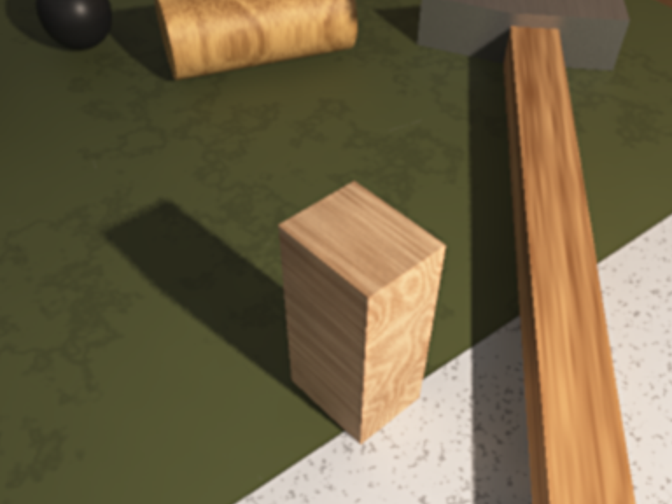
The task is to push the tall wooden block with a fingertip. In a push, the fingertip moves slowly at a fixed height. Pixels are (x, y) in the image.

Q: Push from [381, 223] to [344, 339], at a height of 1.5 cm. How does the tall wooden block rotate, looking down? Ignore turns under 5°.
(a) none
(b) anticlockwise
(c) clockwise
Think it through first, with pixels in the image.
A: In the image, it goes mostly down.
The center of mass is at [357, 322]. Projected to the push's height, it's at [356, 360].
The push's line passes left of the center of mass.
Pushing down, left of the center of mass, turns it counterclockwise.
Answer: b
